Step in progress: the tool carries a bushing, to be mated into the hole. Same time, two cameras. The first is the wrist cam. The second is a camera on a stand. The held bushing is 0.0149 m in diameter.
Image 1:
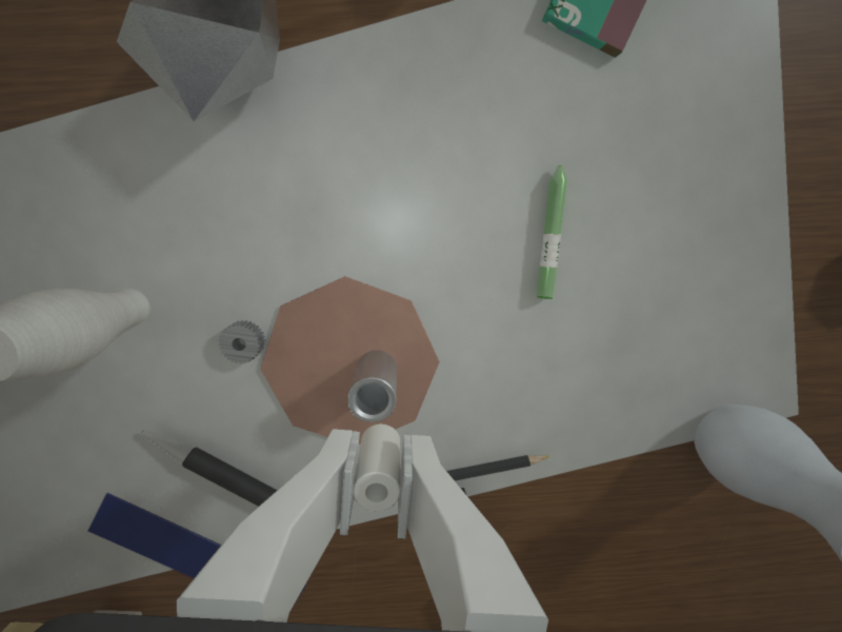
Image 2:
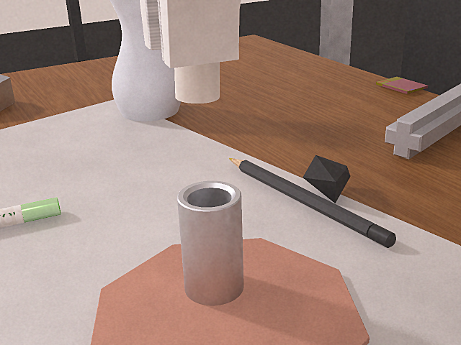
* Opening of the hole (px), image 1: (371, 400)
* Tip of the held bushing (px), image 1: (380, 441)
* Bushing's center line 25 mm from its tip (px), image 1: (377, 487)
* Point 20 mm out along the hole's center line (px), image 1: (368, 422)
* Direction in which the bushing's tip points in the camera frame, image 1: [-0.02, -0.26, 0.96]
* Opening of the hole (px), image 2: (209, 194)
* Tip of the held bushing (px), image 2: (197, 96)
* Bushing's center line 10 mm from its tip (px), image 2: (197, 67)
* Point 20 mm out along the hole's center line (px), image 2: (206, 142)
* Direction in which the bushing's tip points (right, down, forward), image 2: [-0.01, 0.91, 0.42]
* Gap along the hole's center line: 3.47 cm
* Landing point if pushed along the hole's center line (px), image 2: (202, 187)
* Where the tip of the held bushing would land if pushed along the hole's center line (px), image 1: (384, 400)

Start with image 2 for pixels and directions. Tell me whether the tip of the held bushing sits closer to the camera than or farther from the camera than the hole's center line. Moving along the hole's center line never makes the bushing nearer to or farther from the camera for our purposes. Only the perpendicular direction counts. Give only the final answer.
Farther

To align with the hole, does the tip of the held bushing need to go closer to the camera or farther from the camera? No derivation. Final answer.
Closer

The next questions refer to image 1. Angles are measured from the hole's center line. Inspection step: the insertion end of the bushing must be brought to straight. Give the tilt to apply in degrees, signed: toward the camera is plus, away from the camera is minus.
-2.7°
